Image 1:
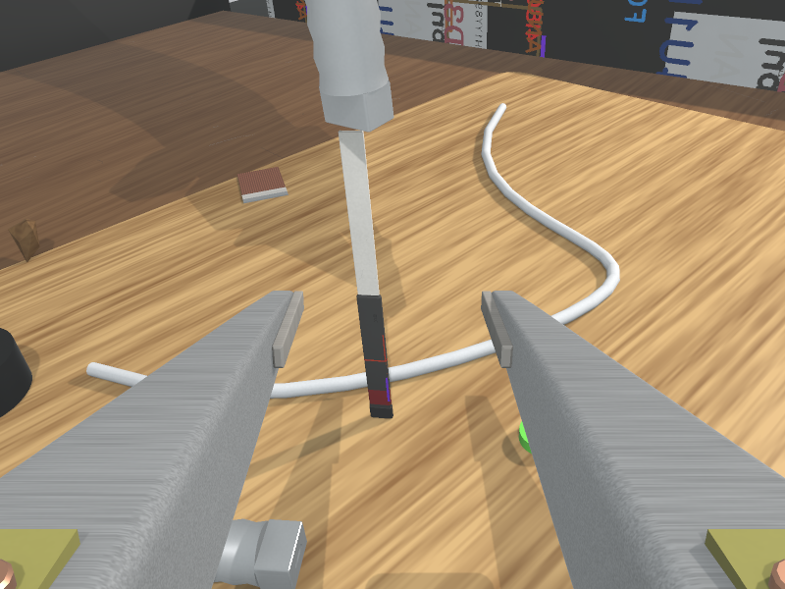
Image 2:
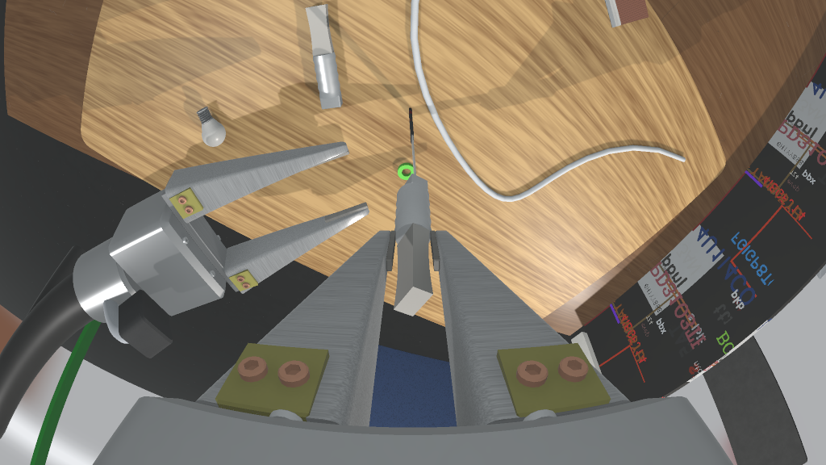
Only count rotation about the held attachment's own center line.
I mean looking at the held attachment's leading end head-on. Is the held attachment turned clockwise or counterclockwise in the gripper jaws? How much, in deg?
counterclockwise, 29.6°

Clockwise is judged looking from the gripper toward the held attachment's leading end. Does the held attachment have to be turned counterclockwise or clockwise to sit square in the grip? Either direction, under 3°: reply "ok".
counterclockwise

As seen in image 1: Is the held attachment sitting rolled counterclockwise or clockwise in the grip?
clockwise

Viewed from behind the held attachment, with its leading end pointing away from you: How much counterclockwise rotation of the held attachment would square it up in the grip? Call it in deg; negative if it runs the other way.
29.6
